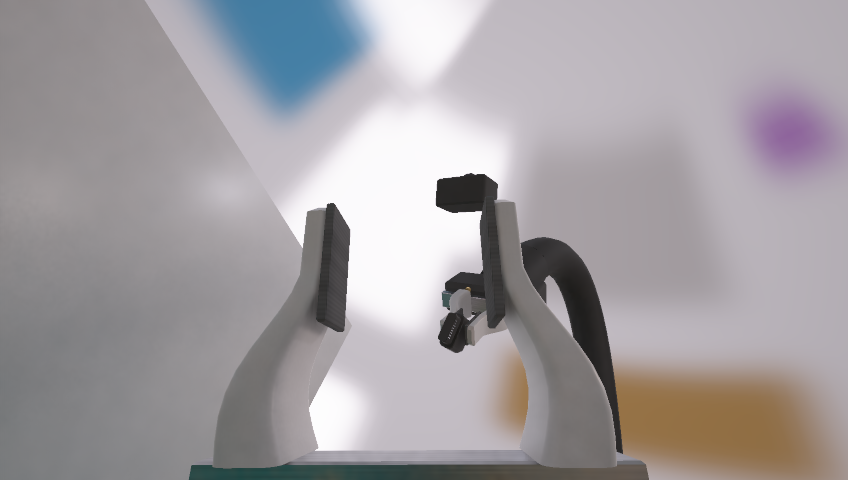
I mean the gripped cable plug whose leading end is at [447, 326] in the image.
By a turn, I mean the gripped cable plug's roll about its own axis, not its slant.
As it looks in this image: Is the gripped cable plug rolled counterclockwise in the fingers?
no
